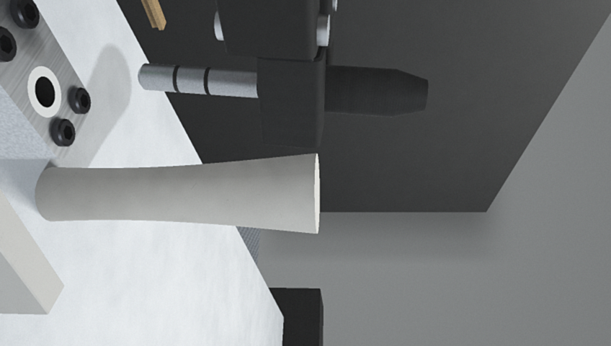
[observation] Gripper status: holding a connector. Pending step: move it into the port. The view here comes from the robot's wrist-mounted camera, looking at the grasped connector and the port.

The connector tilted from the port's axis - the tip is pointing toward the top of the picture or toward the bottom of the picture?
up
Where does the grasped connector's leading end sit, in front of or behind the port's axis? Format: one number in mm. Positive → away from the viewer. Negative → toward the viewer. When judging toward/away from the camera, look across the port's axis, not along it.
8.5
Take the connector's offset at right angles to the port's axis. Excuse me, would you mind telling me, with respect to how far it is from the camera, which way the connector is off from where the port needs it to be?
Too far from the camera
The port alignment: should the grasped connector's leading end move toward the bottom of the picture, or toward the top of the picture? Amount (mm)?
down, 3.0 mm
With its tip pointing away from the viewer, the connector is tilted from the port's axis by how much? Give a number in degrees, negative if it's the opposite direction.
2
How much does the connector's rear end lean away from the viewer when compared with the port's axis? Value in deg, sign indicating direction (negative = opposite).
-2
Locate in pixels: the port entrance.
[45, 92]
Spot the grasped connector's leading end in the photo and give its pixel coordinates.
[142, 76]
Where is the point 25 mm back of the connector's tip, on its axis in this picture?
[242, 83]
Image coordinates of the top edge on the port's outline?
[42, 76]
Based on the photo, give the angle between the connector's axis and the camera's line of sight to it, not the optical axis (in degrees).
64°
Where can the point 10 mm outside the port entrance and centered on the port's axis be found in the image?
[86, 91]
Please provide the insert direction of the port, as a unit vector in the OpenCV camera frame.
[-1.00, 0.01, 0.09]
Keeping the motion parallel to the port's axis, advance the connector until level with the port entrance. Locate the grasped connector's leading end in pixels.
[65, 78]
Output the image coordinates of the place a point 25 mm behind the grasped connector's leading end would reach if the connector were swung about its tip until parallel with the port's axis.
[243, 73]
